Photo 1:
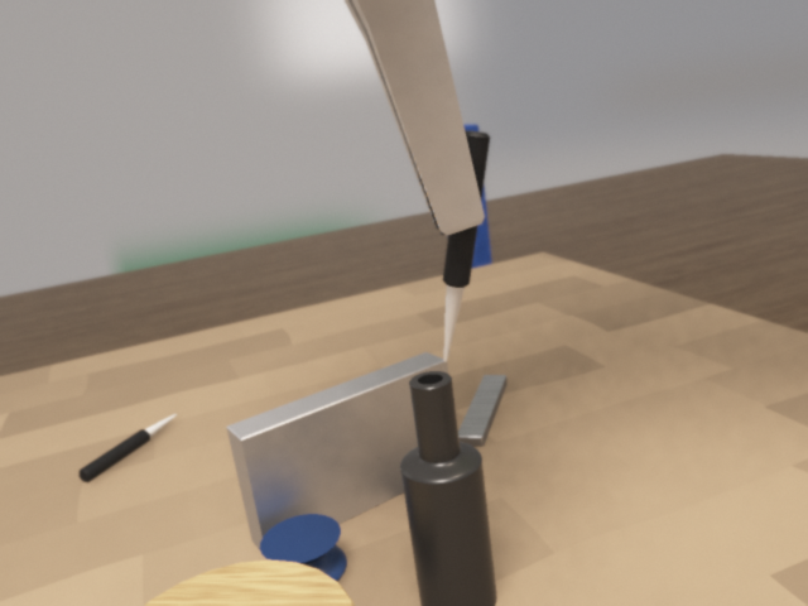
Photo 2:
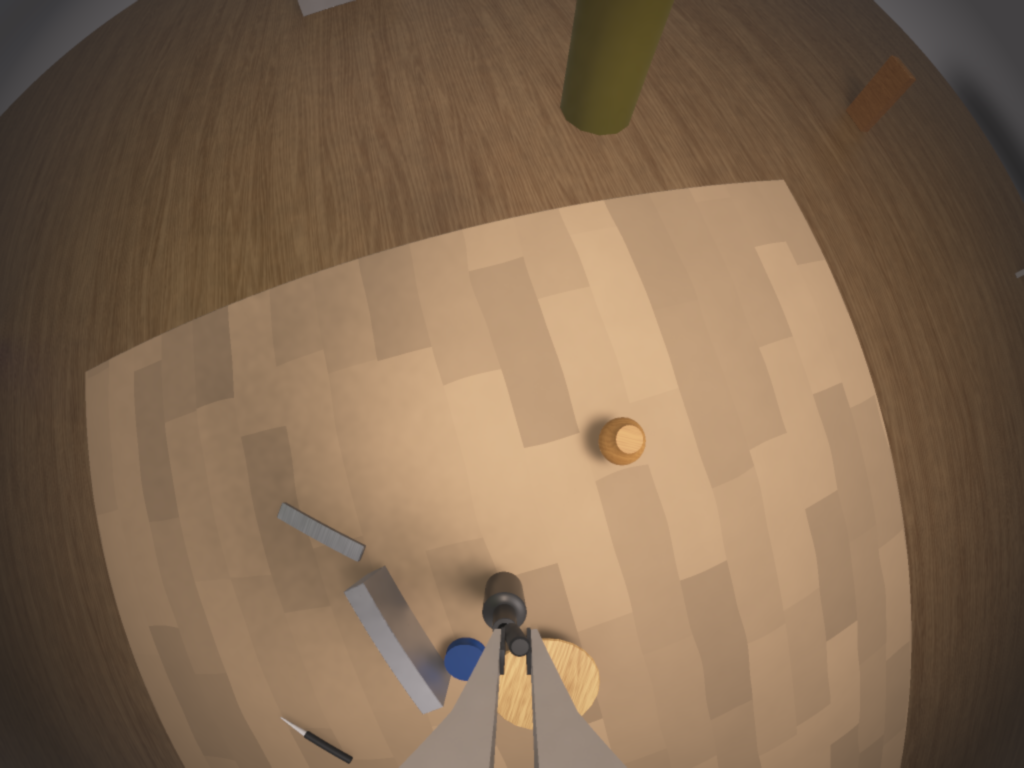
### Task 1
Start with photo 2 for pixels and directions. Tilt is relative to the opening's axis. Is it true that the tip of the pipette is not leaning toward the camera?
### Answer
Yes

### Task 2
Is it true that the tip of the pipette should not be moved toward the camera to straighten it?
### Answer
No

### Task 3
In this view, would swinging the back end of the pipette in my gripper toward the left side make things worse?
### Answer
No

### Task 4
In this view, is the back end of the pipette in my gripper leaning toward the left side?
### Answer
No

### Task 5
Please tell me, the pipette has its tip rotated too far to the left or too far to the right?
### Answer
Too far to the left.

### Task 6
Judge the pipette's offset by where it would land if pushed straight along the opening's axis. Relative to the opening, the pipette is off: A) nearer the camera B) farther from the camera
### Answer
A

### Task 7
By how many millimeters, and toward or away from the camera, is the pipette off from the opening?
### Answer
5.5 mm toward the camera.

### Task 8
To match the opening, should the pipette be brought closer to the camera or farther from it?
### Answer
Farther

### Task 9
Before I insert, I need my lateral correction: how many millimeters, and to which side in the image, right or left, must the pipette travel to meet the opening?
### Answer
1.9 mm, left

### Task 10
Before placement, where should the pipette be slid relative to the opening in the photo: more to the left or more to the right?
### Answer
It should be slid more to the left.

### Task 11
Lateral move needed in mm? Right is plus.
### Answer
-1.9 mm
